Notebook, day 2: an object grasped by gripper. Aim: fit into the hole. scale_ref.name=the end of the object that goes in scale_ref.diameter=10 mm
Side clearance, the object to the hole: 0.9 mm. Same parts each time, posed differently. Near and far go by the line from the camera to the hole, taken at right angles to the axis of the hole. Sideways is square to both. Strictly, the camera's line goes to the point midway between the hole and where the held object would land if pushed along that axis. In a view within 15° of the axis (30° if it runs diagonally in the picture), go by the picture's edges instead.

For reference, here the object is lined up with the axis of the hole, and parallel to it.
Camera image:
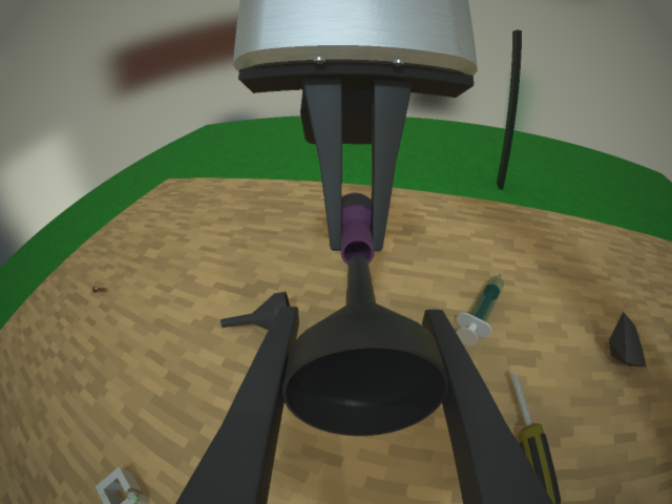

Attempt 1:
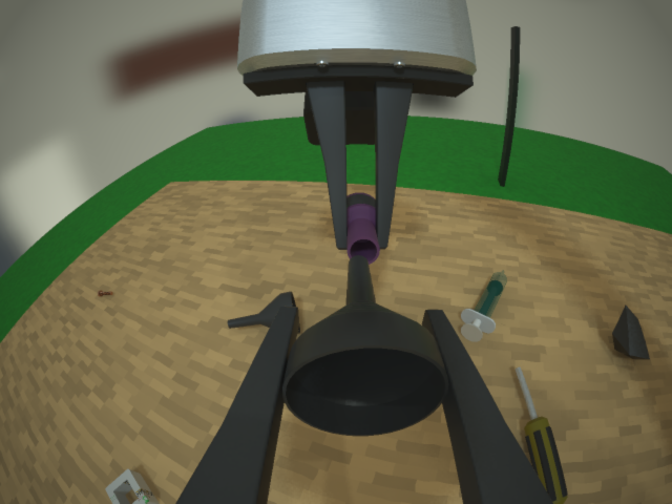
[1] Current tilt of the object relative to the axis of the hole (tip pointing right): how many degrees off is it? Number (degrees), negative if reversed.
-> 0
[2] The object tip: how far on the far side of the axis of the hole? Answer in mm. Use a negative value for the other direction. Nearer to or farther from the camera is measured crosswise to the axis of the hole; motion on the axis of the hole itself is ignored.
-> -0.9
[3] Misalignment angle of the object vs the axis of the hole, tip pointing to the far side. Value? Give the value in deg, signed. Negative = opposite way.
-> 0
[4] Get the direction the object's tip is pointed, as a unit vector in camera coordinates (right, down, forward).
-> [0.03, -0.47, 0.88]

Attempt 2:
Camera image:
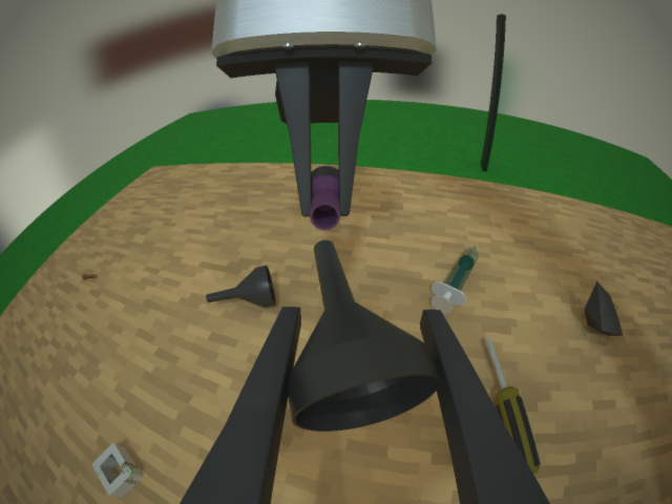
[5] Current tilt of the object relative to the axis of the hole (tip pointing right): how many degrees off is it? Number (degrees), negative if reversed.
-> -11
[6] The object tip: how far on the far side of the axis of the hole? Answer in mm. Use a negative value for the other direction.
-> +0.3
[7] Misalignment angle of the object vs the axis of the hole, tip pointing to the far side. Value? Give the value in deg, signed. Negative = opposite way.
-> -10
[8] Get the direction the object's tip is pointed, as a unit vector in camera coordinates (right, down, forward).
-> [-0.20, -0.65, 0.74]

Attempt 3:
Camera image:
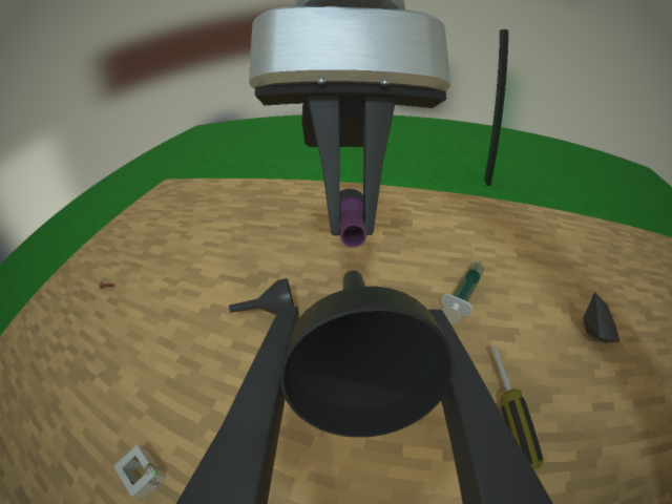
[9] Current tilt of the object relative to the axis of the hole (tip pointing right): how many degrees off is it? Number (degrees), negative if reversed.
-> -2
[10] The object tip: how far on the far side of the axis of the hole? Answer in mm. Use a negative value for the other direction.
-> -0.4
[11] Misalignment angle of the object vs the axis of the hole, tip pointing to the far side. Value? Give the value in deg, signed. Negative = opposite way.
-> +12
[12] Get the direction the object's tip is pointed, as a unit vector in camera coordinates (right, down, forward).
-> [0.00, -0.27, 0.96]

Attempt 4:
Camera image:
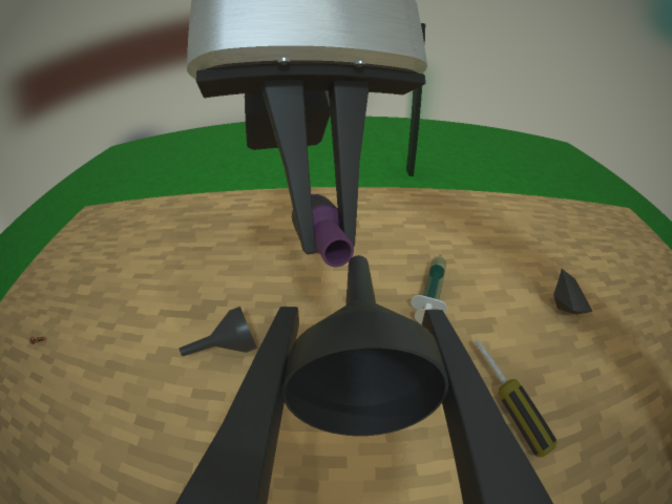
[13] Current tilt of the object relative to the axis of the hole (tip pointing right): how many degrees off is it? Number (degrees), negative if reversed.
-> +16
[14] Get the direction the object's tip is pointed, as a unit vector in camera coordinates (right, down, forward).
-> [0.03, -0.47, 0.88]

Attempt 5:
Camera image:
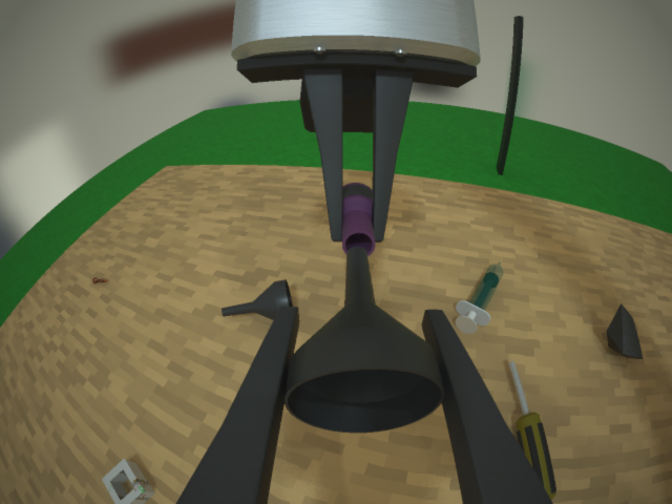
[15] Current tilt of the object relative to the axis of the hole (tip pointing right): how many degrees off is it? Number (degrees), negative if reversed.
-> 0
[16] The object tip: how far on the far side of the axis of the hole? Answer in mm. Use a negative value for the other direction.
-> -2.0
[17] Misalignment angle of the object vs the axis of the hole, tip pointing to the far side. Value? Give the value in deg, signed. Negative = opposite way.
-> -4
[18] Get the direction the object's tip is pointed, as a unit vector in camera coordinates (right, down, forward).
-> [0.02, -0.58, 0.82]

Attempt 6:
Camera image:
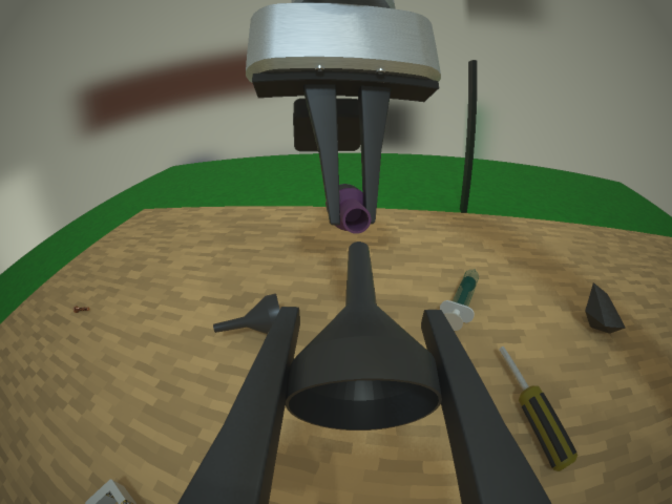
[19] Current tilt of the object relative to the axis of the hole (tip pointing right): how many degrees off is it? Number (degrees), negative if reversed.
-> +16
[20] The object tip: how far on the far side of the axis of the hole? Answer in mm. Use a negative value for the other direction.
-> +0.2
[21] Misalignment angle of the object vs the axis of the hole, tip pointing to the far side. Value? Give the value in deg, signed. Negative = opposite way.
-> -14
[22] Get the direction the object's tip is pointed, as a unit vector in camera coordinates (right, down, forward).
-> [0.03, -0.63, 0.77]

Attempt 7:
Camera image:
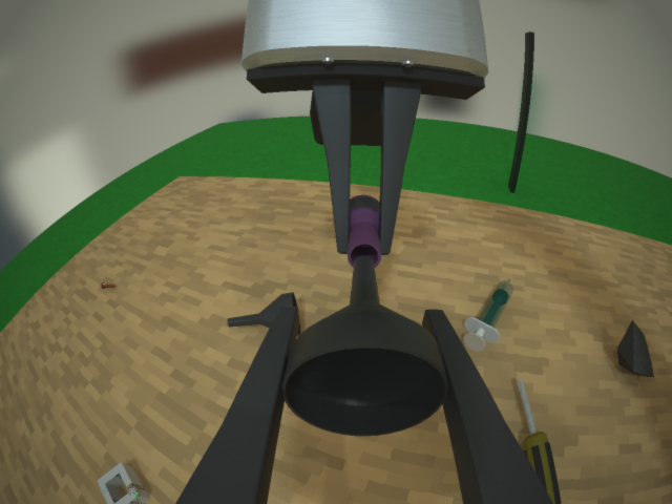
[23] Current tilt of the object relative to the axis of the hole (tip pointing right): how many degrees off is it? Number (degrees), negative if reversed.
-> 0
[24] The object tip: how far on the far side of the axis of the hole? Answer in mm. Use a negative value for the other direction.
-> -0.5
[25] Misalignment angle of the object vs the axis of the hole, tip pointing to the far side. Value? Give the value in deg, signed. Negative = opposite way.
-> 0
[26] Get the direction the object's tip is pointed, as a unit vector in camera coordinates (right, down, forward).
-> [0.07, -0.46, 0.88]
